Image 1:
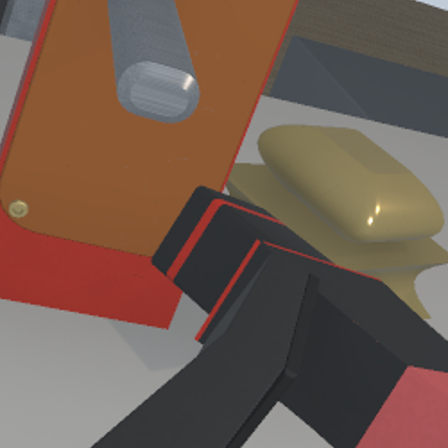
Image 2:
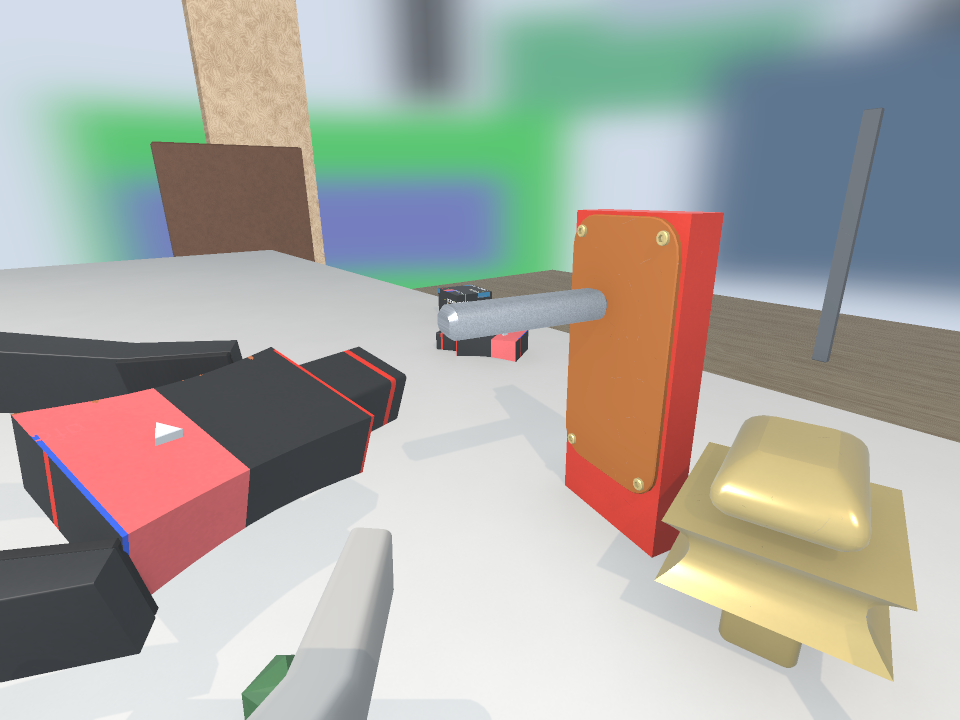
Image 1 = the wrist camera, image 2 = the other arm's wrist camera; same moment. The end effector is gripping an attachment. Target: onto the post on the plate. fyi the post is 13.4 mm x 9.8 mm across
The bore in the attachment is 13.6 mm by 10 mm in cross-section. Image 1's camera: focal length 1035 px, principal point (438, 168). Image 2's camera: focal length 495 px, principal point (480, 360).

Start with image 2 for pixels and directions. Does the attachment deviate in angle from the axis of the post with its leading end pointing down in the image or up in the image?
up
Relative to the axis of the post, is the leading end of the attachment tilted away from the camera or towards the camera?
away
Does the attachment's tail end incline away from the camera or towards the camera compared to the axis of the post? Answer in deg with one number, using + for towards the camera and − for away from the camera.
+31
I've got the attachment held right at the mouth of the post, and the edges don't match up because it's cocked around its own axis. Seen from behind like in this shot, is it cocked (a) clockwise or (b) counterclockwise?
a
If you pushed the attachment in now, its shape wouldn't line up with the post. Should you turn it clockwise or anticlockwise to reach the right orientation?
Turn it anticlockwise.
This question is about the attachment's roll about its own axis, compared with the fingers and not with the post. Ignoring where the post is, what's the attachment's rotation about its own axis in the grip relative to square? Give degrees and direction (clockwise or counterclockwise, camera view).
3° counterclockwise
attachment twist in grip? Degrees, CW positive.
-3°
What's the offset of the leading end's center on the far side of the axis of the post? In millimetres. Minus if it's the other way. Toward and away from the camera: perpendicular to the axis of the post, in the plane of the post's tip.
-5.7
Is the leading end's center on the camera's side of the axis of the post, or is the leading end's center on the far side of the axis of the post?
camera's side
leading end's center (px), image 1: (209, 234)
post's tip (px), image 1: (159, 97)
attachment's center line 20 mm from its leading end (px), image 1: (294, 304)
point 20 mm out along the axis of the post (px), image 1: (169, 149)
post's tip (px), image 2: (443, 323)
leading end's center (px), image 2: (377, 382)
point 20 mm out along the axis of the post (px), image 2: (375, 332)
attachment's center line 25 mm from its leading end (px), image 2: (298, 414)
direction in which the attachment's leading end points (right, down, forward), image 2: [0.53, -0.25, 0.81]
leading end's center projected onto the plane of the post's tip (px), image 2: (457, 368)
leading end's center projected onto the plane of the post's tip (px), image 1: (194, 168)
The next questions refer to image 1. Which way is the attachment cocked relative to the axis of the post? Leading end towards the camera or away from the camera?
towards
